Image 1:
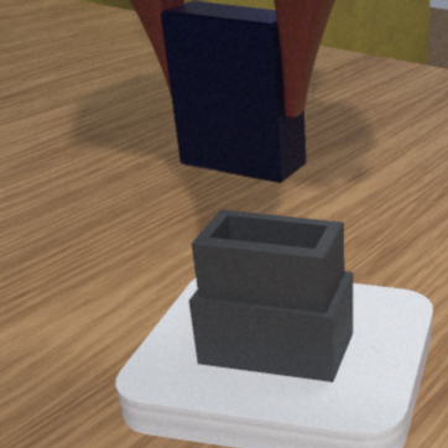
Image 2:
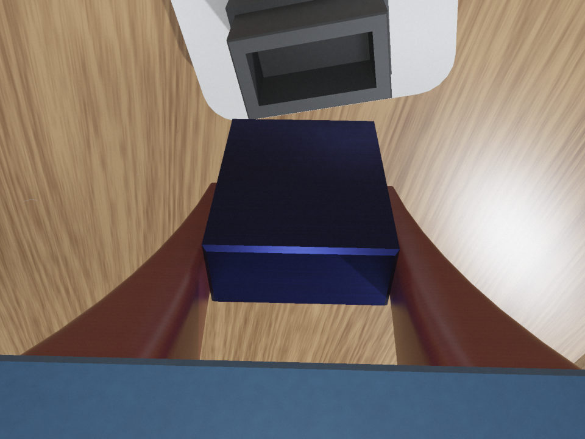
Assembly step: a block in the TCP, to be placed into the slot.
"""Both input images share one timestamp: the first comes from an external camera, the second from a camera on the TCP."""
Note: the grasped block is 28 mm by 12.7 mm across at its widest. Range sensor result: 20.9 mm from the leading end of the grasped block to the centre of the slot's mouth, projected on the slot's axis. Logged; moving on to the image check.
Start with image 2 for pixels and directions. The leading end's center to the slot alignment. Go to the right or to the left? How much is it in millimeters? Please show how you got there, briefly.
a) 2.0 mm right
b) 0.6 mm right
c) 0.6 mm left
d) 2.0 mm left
Leading end at (302, 145), slot at (312, 71)
Gap along the axis ≈ 20.9 mm
Pushed straight in, it lands at (303, 97)
Its miss has a component of 8.6 px to the left
Scale that way ≈ 4.23 px/mm
Offset = 8.6 / 4.23 = 2.0 mm
Final answer: a

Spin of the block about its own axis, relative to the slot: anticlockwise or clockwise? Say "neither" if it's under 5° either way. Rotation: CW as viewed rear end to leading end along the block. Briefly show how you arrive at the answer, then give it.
Across its leading end, its midline runs from (238, 144) to (366, 146)
Matched to the slot, that would run from (240, 154) to (367, 136)
So it's rolled about 11° clockwise
Final answer: Clockwise

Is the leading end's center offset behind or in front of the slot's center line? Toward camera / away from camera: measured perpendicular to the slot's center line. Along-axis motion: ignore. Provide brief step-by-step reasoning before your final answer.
Image 2: leading end at (302, 145), slot at (312, 71)
Image 1: leading end at (243, 165), slot at (269, 231)
Let g be the gap along the axis, d the offset away from image 2's camera, and s the offset to the right in image 2
s ≈ -2.0 mm
In image 2 it looks 14.6 mm out along the axis: 0.41 g + 0.91 d + 0.02 s = 14.6
In image 1 it looks 16.4 mm out along the axis: 0.89 g - 0.4 d - 0.23 s = 16.4
Solving: g = 20.9 mm, d = 6.7 mm
Final answer: Behind
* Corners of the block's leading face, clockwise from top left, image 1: (184, 165), (210, 149), (302, 166), (280, 183)
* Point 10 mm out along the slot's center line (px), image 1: (267, 197)
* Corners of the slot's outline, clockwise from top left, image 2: (245, 53), (372, 31), (376, 87), (258, 106)
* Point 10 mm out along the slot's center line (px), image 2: (312, 91)
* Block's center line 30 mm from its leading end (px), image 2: (300, 248)
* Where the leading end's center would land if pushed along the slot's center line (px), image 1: (250, 241)

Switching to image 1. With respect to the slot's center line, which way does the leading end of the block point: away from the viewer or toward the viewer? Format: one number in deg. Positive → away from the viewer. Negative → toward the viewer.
0
